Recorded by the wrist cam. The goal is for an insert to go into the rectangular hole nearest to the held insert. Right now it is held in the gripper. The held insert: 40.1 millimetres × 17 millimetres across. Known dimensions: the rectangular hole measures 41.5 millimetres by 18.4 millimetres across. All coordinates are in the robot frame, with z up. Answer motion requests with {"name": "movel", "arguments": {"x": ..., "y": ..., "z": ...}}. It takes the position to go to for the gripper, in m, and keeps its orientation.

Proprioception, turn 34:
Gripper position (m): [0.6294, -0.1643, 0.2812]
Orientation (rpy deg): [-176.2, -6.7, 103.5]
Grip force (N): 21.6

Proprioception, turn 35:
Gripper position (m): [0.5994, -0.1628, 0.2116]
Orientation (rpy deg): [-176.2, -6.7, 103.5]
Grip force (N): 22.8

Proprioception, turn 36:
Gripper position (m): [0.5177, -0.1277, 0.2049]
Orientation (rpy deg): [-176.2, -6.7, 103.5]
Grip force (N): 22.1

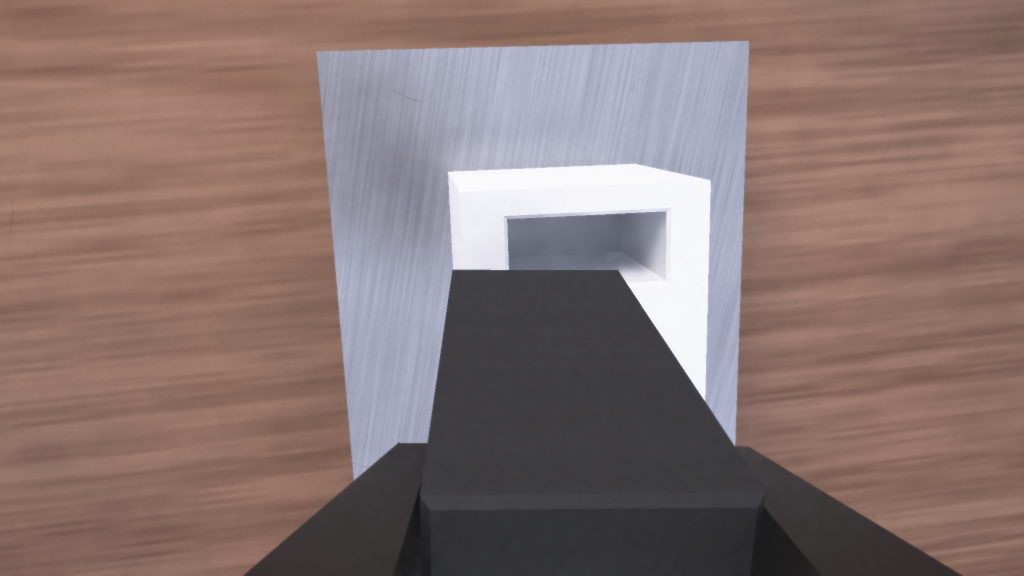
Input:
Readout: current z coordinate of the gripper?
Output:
0.2049
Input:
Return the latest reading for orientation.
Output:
[-176.2, -6.7, 103.5]
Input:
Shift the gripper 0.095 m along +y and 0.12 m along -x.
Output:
{"name": "movel", "arguments": {"x": 0.3977, "y": -0.0327, "z": 0.2049}}
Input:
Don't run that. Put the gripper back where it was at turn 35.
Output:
{"name": "movel", "arguments": {"x": 0.5994, "y": -0.1628, "z": 0.2116}}
